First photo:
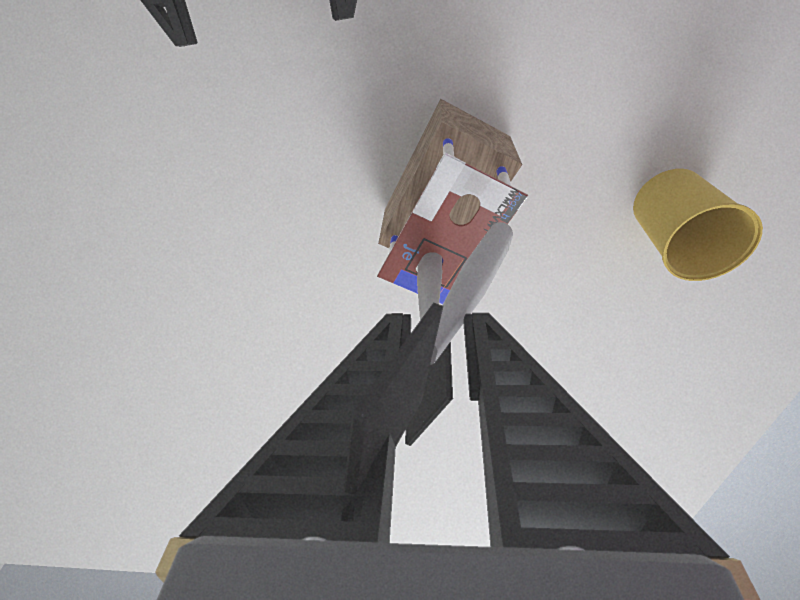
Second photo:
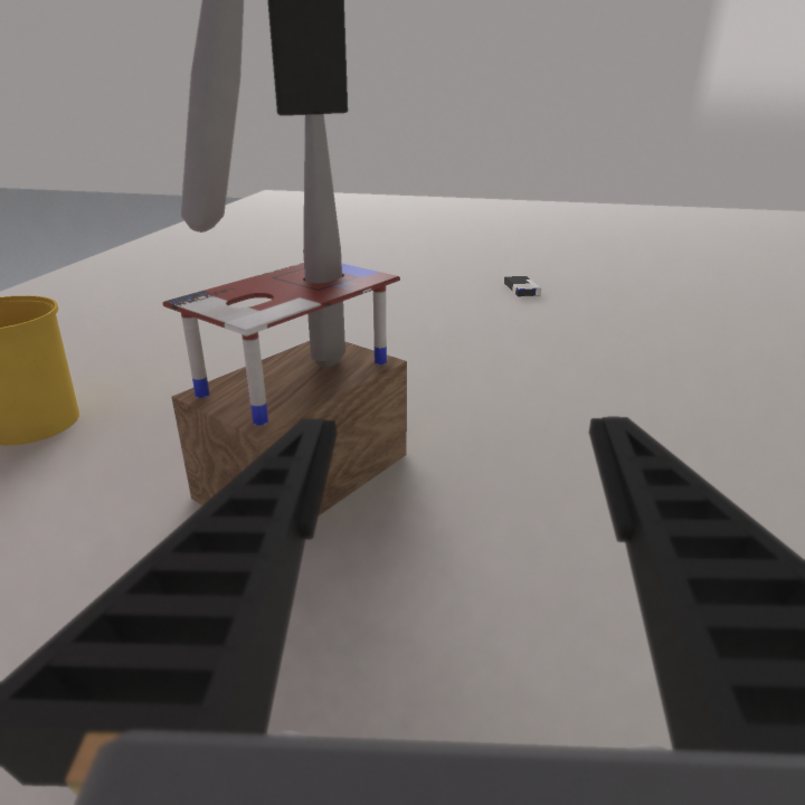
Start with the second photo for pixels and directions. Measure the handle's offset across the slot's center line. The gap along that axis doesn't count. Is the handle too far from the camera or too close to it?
Too far from the camera, by 6.3 mm.

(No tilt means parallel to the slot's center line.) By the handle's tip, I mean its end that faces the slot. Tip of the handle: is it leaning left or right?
Left.

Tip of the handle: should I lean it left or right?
Right.

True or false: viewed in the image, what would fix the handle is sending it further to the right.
True

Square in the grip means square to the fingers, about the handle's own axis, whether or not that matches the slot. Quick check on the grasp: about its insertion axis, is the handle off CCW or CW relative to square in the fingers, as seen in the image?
CW

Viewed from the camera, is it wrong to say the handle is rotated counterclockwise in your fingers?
Yes

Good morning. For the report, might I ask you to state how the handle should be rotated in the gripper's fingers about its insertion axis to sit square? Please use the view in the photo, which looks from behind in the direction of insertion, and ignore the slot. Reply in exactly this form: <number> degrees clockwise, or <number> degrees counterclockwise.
11.7 degrees counterclockwise

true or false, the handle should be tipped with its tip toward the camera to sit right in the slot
true

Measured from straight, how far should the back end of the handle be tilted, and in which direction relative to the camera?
17.8°, away from the camera

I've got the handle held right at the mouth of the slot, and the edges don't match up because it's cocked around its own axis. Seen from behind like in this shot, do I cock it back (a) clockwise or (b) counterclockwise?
a
